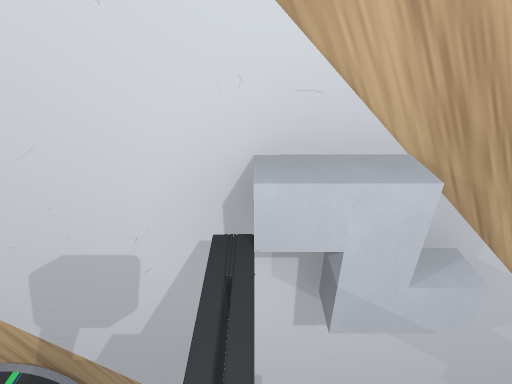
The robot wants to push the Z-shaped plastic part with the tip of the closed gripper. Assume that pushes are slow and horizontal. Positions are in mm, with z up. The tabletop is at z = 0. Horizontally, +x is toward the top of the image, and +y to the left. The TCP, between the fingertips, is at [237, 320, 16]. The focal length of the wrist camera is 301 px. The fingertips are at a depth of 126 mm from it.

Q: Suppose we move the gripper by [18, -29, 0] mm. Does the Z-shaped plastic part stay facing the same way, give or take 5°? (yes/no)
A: no
